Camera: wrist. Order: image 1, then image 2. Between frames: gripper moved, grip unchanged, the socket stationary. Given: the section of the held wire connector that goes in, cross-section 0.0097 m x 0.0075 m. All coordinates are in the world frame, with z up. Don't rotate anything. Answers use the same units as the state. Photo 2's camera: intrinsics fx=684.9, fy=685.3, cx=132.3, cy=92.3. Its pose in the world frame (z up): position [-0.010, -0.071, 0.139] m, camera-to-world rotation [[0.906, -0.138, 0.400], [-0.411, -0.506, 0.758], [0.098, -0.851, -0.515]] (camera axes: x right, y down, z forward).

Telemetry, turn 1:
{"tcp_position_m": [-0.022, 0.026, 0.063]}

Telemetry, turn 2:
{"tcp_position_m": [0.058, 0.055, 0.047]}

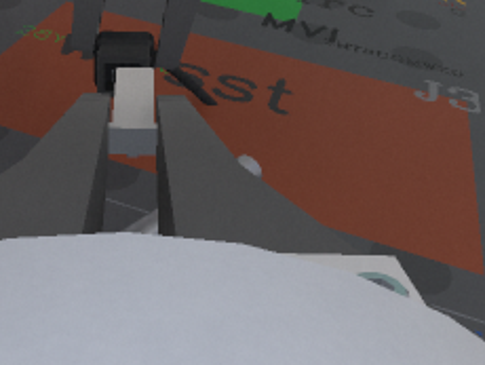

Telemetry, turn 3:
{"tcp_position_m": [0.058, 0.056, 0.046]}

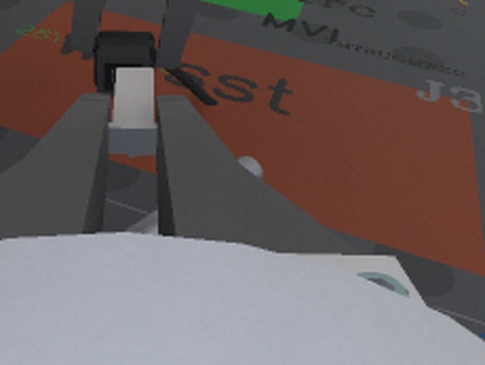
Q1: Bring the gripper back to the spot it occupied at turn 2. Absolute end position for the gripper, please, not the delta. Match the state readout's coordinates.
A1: [0.058, 0.055, 0.047]
